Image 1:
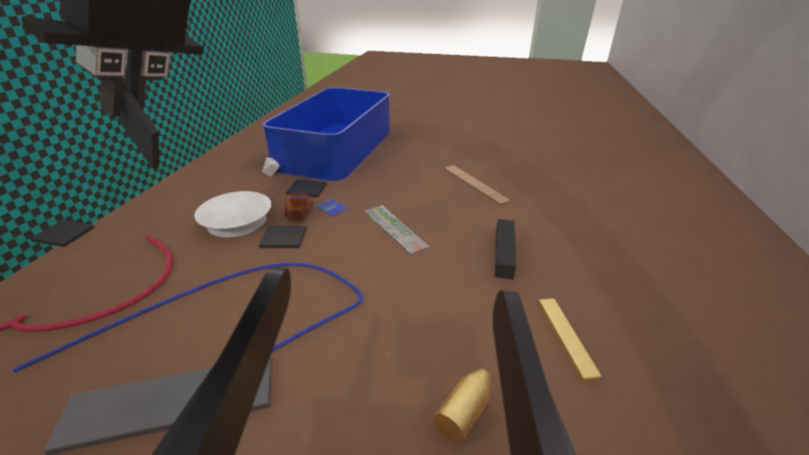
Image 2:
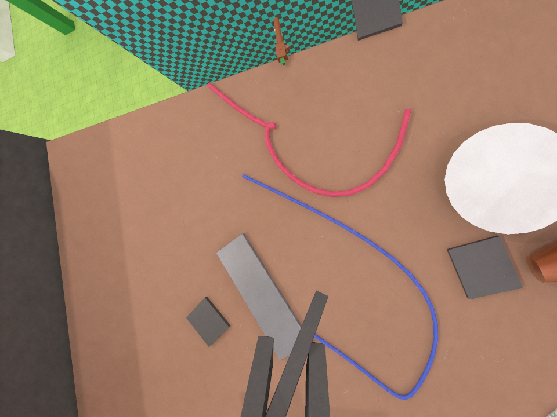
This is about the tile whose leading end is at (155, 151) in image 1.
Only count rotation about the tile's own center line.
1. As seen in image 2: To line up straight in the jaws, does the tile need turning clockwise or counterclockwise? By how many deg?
19 deg counterclockwise
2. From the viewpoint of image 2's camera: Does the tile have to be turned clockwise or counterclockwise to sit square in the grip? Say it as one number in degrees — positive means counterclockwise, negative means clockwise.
19
